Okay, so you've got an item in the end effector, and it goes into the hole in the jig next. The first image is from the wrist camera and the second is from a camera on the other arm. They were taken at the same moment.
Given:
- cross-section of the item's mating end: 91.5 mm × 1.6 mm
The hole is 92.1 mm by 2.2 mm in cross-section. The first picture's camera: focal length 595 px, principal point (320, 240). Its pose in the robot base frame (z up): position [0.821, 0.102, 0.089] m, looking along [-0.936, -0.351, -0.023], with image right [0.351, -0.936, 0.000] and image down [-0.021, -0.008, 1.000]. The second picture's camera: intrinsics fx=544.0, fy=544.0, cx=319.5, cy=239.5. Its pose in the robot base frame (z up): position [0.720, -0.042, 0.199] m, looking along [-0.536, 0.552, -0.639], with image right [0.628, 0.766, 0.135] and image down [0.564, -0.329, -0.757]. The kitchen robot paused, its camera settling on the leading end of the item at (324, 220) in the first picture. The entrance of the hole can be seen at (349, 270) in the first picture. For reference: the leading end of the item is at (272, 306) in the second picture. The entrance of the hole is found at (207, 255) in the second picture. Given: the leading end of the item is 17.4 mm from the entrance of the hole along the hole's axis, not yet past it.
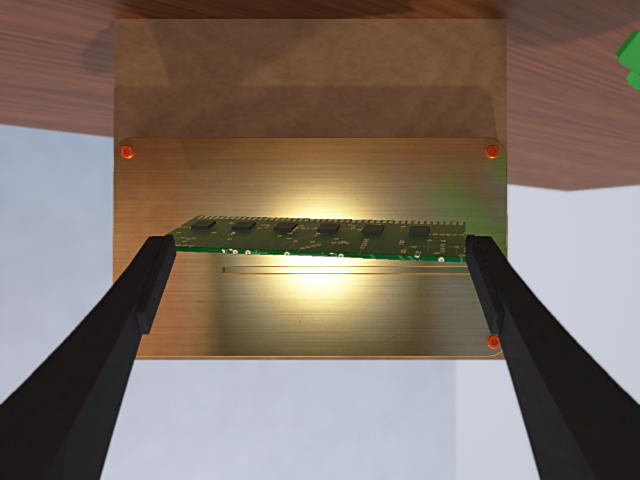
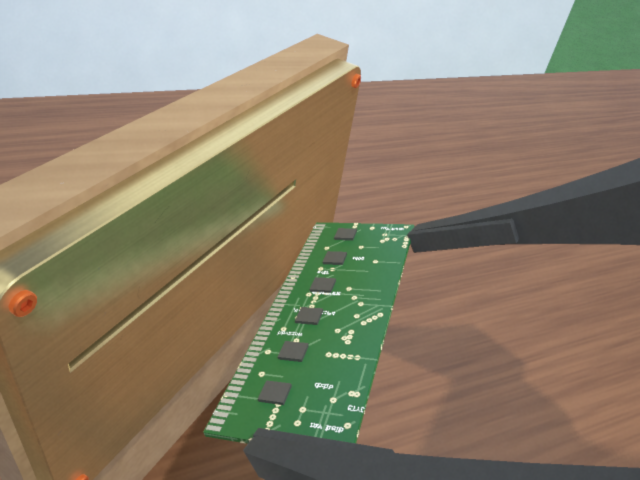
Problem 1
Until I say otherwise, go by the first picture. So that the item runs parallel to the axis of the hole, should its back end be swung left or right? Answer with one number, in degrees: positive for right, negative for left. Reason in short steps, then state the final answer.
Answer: Leading end at (324, 220)
30 mm back along its center line: (301, 247)
If it were straight, that would be at (325, 214)
The difference has a component of 23.9 px left
At about 3.5 px/mm, that's 23.9 / 3.5 = 6.8 mm
Its back end leans asin(6.8 / 30) = 13° that way, so its leading end points right
Final answer: 13

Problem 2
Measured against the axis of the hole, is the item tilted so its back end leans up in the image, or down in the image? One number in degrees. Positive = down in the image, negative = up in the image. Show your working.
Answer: Leading end at (324, 220)
30 mm back along its center line: (301, 247)
If it were straight, that would be at (325, 214)
The difference has a component of 32.3 px down in the image
At about 3.49 px/mm, that's 32.3 / 3.49 = 9.3 mm
Its back end leans asin(9.3 / 30) = 18° that way, so its leading end points up in the image
Final answer: 18

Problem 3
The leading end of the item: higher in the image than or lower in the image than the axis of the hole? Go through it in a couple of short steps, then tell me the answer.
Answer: Leading end at (324, 220), hole at (349, 270)
Gap along the axis ≈ 17.4 mm
Pushed straight in, it lands at (324, 223)
Its miss has a component of 46.8 px up in the image
Scale that way ≈ 2.75 px/mm
Offset = 46.8 / 2.75 = 17.0 mm
Final answer: Higher
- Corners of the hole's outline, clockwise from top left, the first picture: (227, 267), (471, 267), (471, 273), (227, 273)
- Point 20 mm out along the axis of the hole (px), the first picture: (352, 271)
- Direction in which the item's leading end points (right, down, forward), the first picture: [0.23, -0.29, 0.93]
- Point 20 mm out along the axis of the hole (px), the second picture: (266, 287)
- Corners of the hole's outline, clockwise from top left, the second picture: (76, 358), (292, 182), (291, 188), (78, 364)
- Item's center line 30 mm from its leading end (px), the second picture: (370, 313)
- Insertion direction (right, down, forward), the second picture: [-0.86, -0.41, 0.31]
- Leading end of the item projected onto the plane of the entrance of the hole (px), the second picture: (225, 280)

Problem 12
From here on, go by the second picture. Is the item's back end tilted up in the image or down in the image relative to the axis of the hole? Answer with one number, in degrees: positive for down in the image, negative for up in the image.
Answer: -22

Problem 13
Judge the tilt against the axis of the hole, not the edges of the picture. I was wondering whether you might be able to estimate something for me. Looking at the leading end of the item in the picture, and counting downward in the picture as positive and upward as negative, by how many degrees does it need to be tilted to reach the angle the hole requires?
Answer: -22°

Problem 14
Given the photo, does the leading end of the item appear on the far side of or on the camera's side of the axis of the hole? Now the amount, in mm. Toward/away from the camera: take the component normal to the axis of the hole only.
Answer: Far side, 18.8 mm
